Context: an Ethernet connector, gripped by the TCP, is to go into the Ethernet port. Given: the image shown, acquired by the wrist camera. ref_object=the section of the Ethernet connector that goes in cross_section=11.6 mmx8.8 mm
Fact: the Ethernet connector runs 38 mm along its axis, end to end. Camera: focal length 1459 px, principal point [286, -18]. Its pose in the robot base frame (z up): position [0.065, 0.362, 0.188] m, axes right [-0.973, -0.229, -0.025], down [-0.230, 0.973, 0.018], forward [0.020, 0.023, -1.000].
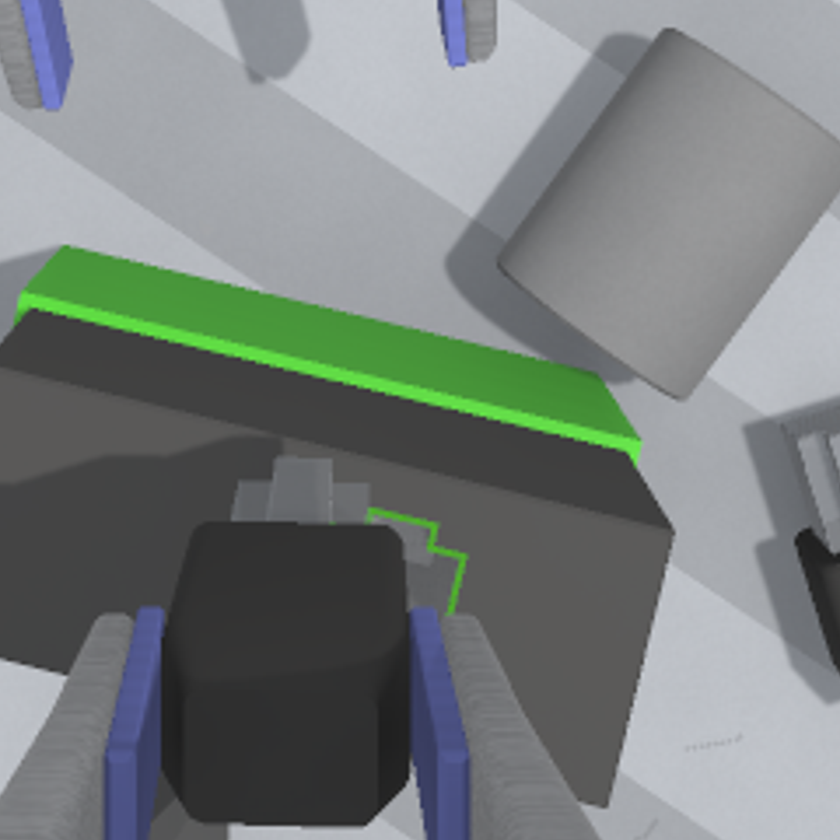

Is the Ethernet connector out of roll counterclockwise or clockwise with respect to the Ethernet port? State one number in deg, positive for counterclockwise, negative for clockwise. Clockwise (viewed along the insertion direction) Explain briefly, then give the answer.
Across its tip, its midline runs from [239, 516] to [369, 518]
Matched to the Ethernet port, that would run from [241, 501] to [367, 533]
So it's rolled about 13° counterclockwise
Answer: 13

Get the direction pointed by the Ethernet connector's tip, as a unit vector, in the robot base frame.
[-0.02, -0.02, -1.00]

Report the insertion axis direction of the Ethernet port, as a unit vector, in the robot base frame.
[0.00, 0.00, -1.00]

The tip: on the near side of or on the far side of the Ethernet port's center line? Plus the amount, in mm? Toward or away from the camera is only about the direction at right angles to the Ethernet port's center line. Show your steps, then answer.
Tip at [304, 517], Ethernet port at [388, 580]
Gap along the axis ≈ 9.5 mm
Pushed straight in, it lands at [305, 479]
Its miss has a component of 103.0 px to the near side
Scale that way ≈ 10.4 px/mm
Offset = 103.0 / 10.4 = 9.9 mm
Answer: 9.9 mm to the near side

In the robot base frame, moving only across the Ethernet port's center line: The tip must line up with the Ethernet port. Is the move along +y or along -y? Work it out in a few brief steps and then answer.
Move right ≈ 7.5 mm, along [-0.96, -0.27, 0.00]
Move to the far side ≈ 9.9 mm, along [-0.27, 0.96, 0.00]
y: 7.5 × -0.27 + 9.9 × 0.96 = 7.5 mm
Answer: +y

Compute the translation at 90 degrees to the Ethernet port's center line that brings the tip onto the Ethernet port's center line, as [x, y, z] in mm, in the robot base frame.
[-9.9, 7.5, 0.0]

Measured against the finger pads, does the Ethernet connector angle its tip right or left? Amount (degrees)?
3° right

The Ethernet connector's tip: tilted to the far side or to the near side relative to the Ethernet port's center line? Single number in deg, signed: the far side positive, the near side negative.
-1
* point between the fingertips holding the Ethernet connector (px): [286, 673]
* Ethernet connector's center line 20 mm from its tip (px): [293, 624]
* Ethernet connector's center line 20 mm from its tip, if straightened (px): [300, 619]
